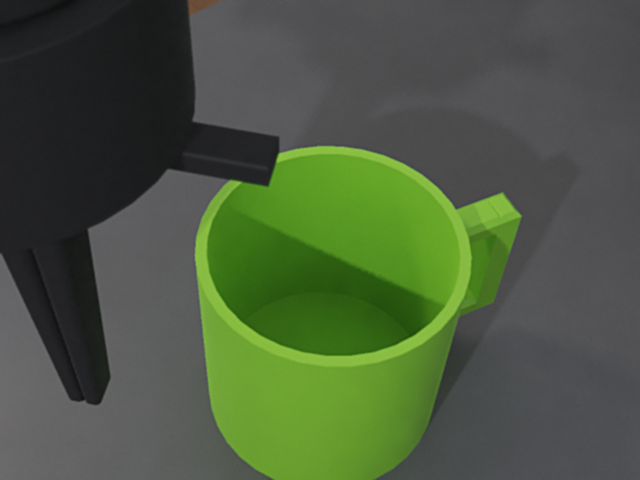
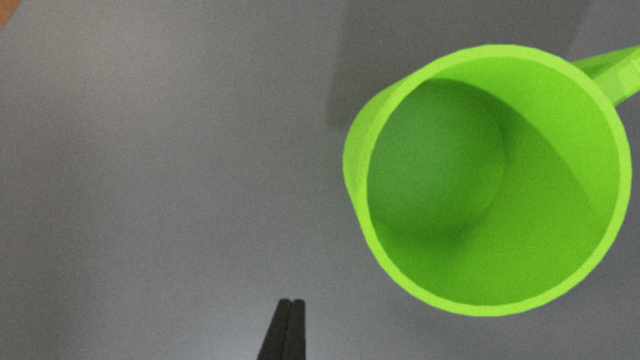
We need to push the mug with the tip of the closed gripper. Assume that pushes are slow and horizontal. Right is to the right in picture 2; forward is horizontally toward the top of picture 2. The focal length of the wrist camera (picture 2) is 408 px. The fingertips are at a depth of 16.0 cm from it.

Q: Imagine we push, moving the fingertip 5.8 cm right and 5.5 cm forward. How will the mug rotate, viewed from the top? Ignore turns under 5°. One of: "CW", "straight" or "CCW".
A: CW

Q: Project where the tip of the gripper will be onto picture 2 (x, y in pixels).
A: (446, 171)
